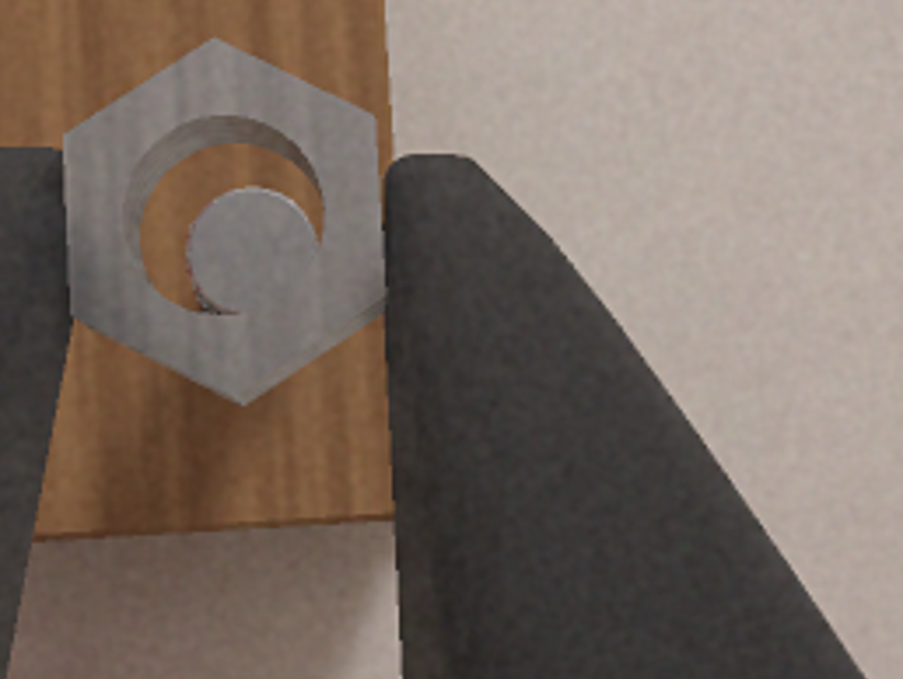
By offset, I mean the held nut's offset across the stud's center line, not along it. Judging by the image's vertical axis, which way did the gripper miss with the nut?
Down
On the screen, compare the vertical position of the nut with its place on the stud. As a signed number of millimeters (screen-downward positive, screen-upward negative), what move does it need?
-4.6 mm
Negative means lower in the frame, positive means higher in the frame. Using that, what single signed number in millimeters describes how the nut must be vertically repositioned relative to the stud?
+4.6 mm
